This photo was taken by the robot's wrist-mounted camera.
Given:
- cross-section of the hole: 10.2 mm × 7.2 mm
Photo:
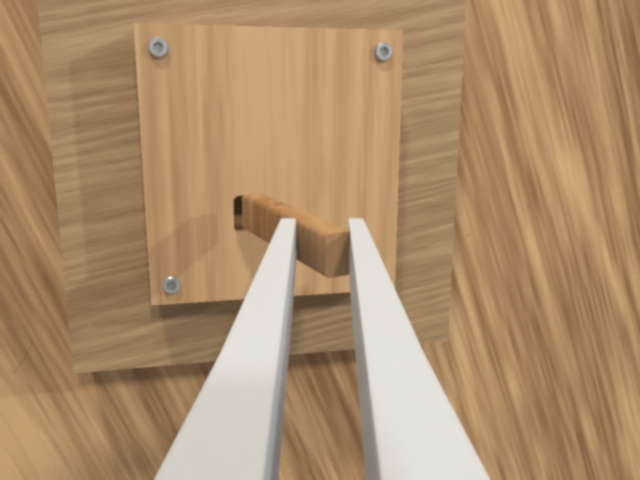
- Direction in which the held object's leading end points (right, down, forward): [-0.50, -0.24, 0.83]
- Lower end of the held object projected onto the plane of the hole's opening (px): [249, 204]

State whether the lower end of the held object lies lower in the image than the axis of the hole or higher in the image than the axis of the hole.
Higher

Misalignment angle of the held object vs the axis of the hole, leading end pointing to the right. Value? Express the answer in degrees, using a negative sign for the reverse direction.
-17

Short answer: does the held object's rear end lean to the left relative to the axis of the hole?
No

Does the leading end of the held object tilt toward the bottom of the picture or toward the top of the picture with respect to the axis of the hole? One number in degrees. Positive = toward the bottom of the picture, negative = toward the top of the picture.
-3

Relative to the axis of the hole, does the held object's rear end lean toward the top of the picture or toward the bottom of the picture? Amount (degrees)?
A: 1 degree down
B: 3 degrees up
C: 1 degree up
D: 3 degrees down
D
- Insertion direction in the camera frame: [-0.21, -0.22, 0.95]

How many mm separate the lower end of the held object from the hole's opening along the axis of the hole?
Hard to tell from nearly end-on: roughly 0 to 16 mm. A side view would settle it.
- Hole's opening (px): [247, 214]
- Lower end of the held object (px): [253, 211]
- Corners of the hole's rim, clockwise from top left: [233, 195], [260, 194], [261, 232], [234, 233]
